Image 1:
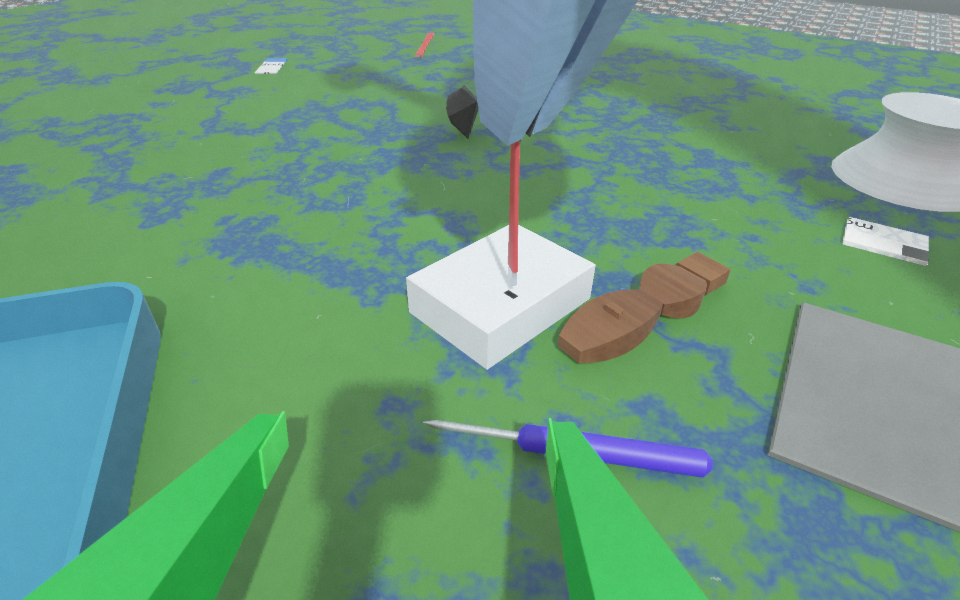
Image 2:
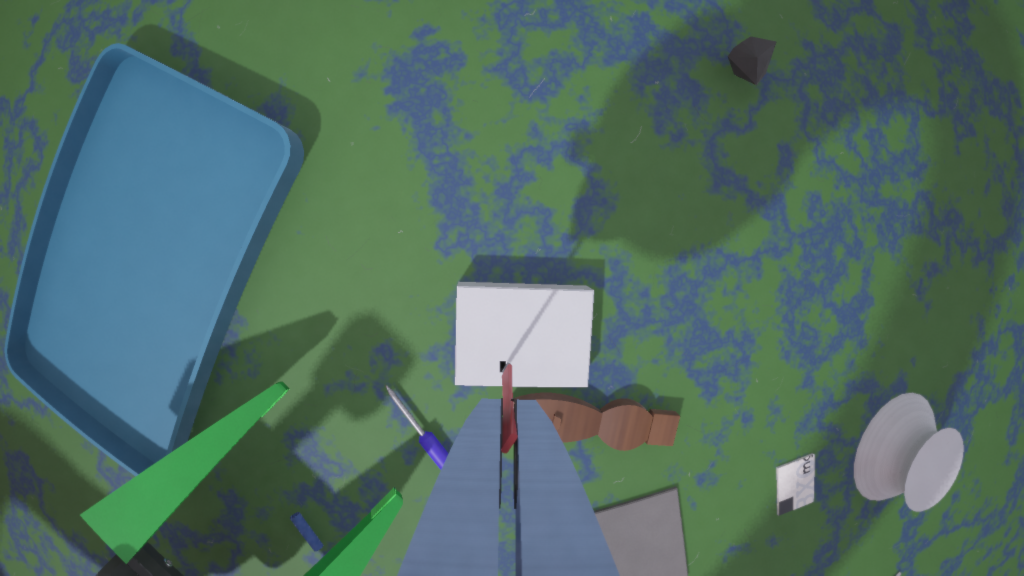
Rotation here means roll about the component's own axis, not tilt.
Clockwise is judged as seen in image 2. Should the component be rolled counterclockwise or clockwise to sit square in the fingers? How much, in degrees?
28° counterclockwise
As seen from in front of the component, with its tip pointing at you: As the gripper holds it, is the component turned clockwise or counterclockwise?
Counterclockwise
